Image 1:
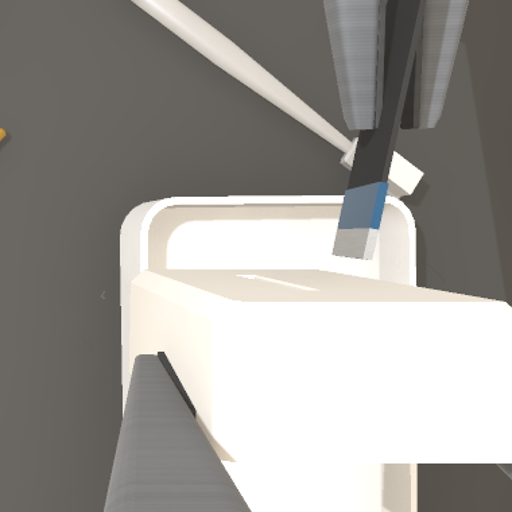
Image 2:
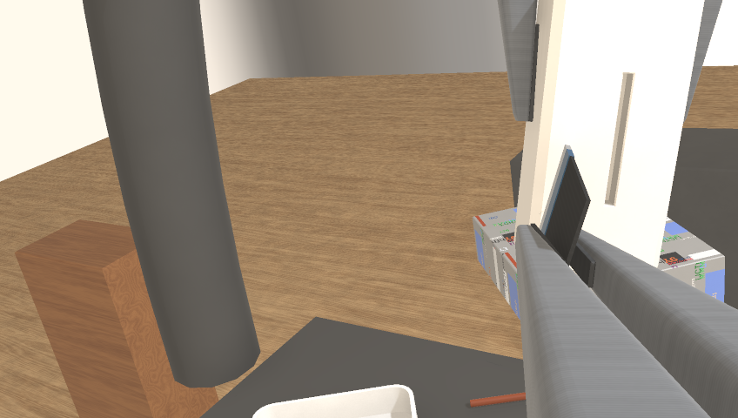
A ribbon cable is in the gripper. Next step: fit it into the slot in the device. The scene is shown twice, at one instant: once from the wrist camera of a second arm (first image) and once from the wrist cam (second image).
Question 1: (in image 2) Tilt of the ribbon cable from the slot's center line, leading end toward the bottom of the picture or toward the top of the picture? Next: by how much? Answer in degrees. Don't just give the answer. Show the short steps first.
Leading end at (548, 206)
20 mm back along its center line: (554, 237)
If it were straight, that would be at (572, 238)
The difference has a component of 1.4 px toward the top of the picture
At about 4.75 px/mm, that's 1.4 / 4.75 = 0.3 mm
Its rear end leans asin(0.3 / 20) = 1° that way, so its leading end points toward the bottom of the picture
Final answer: 1° down
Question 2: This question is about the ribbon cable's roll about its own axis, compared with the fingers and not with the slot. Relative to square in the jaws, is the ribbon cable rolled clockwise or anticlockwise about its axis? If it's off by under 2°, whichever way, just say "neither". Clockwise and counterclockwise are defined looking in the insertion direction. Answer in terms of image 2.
Clockwise
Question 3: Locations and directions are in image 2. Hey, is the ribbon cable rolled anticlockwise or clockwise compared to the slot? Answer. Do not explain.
Clockwise
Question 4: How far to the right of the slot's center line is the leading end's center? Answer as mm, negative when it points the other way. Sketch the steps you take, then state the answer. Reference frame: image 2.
Leading end at (548, 206), slot at (618, 141)
Gap along the axis ≈ 2.6 mm
Pushed straight in, it lands at (545, 202)
Its miss has a component of 66.9 px to the left
Scale that way ≈ 4.48 px/mm
Offset = 66.9 / 4.48 = 14.9 mm
Final answer: -14.9
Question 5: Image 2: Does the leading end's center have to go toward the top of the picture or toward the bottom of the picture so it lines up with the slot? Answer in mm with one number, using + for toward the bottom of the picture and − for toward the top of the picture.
-14.1
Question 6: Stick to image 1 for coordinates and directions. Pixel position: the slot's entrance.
(274, 281)
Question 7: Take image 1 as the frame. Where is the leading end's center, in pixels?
(350, 257)
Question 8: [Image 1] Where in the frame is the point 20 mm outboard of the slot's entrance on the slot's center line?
(279, 124)
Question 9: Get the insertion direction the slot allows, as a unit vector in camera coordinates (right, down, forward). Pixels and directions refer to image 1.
[0.00, 0.99, 0.10]
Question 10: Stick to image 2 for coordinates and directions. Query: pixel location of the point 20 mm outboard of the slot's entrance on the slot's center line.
(652, 166)
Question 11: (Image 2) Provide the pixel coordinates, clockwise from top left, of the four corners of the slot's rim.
(623, 73), (633, 74), (614, 205), (604, 205)
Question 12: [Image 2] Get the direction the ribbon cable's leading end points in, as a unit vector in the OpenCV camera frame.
[0.17, -0.31, 0.94]
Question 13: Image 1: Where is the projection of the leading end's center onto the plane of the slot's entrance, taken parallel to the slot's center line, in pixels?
(349, 275)
